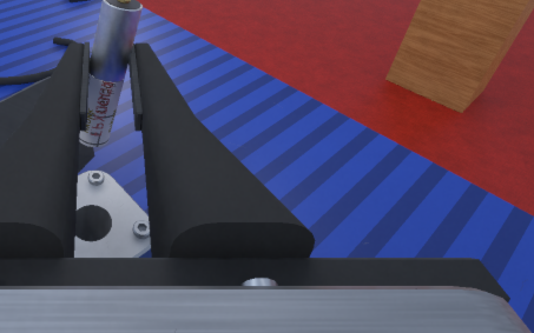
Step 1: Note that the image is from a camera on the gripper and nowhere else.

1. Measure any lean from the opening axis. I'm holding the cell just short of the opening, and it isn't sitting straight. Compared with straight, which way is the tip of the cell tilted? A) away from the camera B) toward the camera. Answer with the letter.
B

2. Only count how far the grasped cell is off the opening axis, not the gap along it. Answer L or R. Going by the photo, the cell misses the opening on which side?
R

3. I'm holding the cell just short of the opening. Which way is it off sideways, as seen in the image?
Right.

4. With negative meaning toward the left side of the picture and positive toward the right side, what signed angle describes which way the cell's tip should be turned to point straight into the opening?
+11°

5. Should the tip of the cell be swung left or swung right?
It should be swung right.

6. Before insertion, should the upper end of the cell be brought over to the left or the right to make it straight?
left

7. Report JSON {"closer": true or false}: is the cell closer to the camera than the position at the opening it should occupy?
{"closer": false}

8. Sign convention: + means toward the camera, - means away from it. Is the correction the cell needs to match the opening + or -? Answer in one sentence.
The correction is +.
